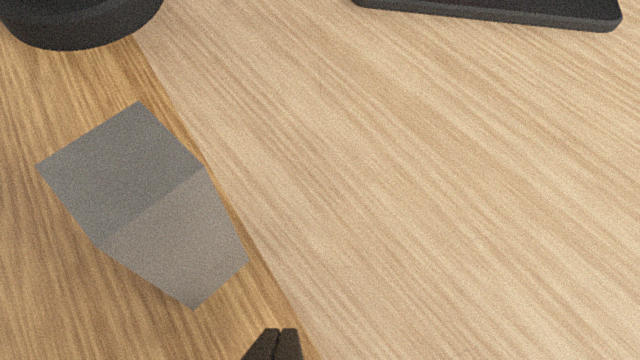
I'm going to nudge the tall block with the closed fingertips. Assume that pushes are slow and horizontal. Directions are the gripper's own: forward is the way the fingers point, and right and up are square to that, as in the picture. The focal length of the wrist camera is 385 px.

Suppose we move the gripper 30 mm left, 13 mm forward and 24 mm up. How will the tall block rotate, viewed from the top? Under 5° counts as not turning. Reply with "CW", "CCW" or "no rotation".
no rotation

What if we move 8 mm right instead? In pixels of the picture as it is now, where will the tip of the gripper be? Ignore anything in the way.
(306, 344)

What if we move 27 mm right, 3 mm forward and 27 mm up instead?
(362, 260)
